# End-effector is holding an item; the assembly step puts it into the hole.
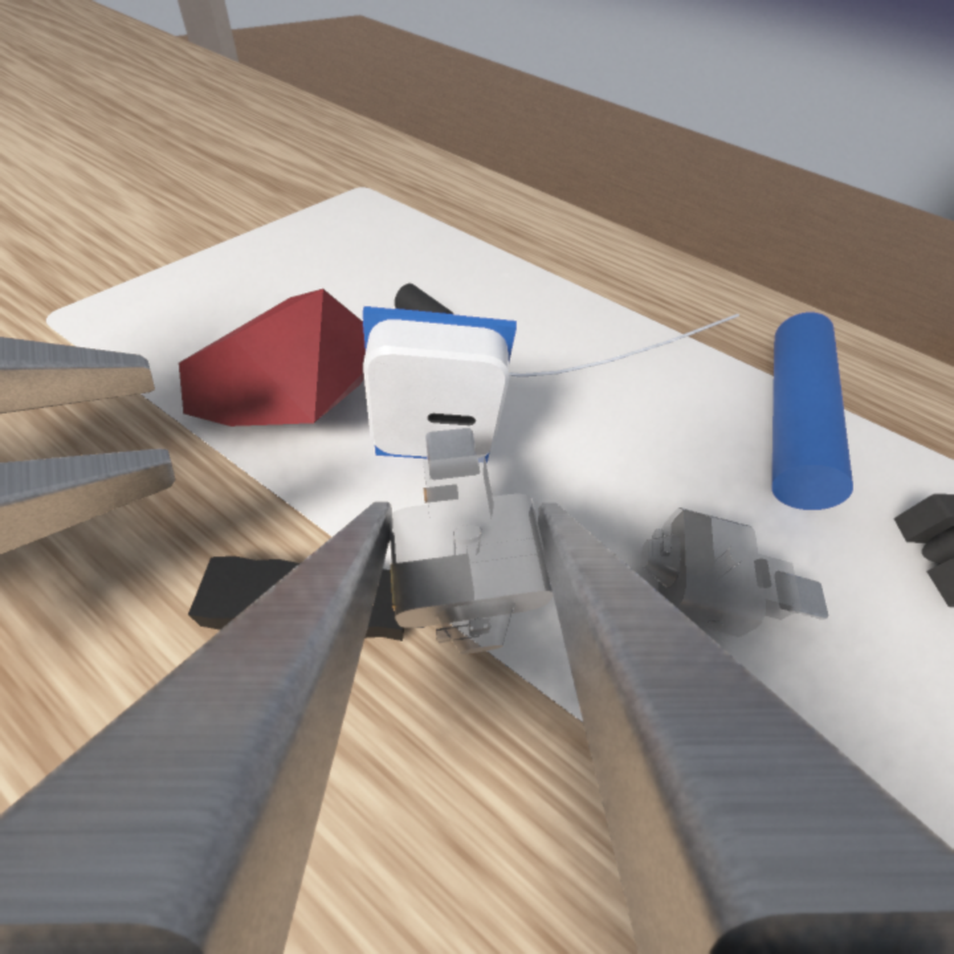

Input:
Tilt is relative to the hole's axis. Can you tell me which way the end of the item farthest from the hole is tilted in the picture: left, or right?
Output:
Right
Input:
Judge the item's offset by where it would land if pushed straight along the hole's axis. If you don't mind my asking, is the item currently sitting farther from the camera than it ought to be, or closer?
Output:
closer
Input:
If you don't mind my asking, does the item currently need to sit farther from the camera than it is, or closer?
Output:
farther
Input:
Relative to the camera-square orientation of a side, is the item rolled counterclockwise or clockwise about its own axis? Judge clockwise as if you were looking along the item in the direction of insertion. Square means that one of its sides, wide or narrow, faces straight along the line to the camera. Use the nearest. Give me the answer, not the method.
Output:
Clockwise
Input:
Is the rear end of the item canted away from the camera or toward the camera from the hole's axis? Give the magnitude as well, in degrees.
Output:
Away, 7.4°
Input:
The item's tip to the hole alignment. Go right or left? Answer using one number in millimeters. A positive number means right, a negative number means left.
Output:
1
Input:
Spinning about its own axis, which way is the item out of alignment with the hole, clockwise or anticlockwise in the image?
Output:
It's out anticlockwise.
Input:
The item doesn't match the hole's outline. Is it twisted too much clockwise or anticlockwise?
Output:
anticlockwise
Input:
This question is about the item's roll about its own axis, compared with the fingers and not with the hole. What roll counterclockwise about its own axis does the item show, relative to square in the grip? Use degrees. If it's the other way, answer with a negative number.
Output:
-0.6
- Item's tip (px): (448, 432)
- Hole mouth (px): (451, 419)
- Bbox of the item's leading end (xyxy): [426, 427, 471, 437]
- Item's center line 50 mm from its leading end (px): (469, 568)
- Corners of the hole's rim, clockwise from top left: (429, 413), (474, 417), (473, 424), (429, 421)
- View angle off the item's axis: 56.1°
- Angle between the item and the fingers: 39.3°
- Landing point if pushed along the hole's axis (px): (450, 403)
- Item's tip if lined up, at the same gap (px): (450, 448)
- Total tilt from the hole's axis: 11.5°
